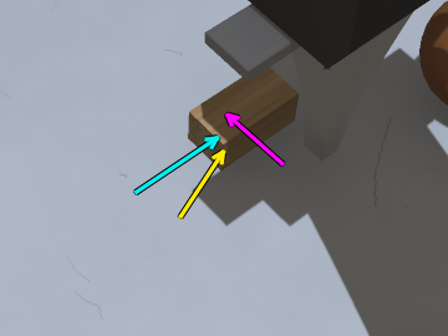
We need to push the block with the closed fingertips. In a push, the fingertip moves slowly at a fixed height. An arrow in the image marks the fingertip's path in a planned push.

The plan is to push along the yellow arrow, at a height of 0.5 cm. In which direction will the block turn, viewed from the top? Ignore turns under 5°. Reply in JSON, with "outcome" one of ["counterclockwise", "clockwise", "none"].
{"outcome": "none"}

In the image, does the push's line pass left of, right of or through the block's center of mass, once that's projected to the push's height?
Through it

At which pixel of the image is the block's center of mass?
(243, 116)

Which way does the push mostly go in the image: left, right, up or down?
up

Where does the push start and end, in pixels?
From (180, 216) to (223, 151)
